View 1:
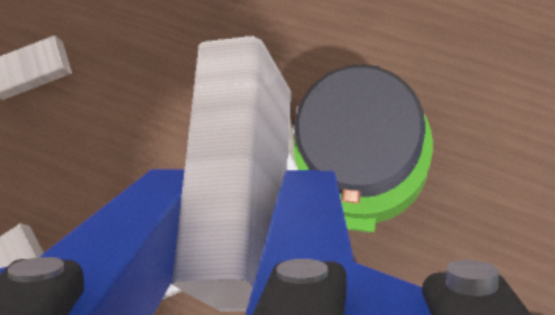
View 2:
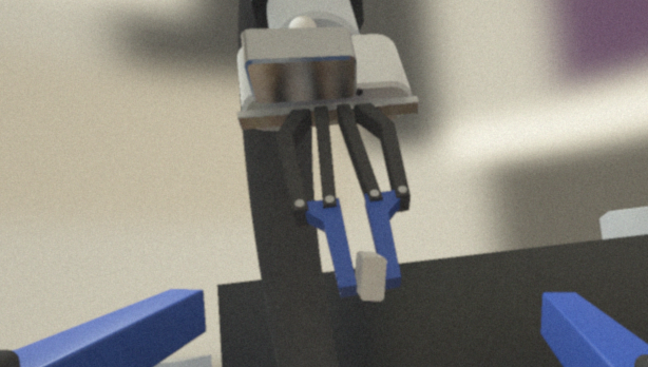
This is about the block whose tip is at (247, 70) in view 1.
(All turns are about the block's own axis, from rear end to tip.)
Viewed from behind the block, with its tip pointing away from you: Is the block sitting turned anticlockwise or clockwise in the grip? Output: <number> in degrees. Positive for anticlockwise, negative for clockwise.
13
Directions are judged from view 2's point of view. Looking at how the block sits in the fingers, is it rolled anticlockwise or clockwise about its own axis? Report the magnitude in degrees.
13° clockwise
